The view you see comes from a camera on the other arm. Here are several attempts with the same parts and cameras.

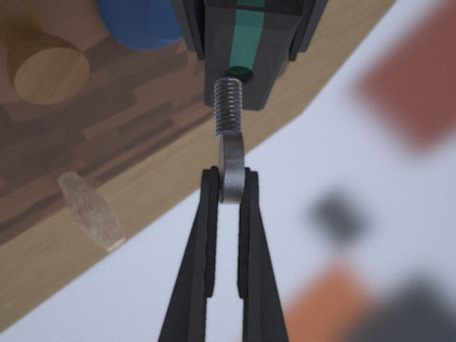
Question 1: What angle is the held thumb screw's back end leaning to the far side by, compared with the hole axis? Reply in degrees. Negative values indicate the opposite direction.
8
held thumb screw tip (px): [227, 83]
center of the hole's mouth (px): [238, 76]

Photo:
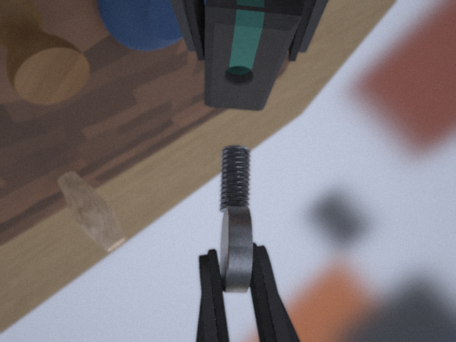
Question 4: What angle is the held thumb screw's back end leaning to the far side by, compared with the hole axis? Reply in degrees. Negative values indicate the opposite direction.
0
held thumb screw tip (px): [236, 150]
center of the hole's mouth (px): [238, 76]

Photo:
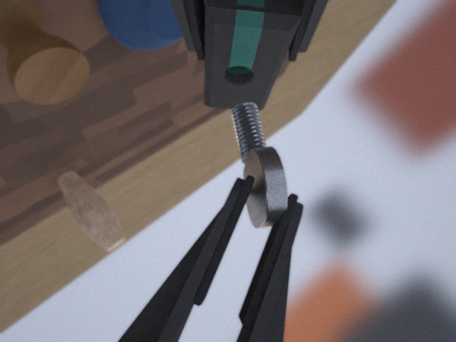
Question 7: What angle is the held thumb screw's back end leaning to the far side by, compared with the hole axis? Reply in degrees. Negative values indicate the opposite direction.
-3
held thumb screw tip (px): [244, 109]
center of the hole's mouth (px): [238, 76]

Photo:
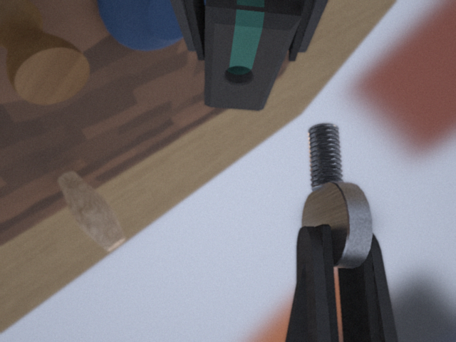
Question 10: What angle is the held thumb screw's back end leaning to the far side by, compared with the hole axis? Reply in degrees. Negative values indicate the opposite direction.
-1
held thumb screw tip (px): [322, 129]
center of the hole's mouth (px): [238, 76]

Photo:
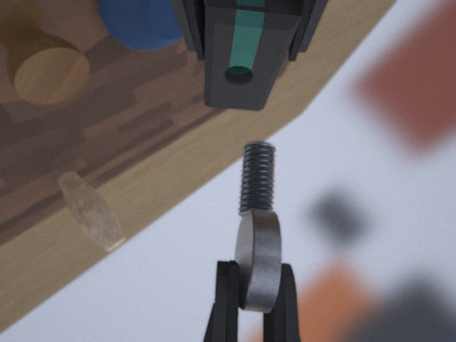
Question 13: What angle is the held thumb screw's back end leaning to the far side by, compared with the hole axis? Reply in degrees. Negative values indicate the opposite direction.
-3
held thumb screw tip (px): [259, 148]
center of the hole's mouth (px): [238, 76]
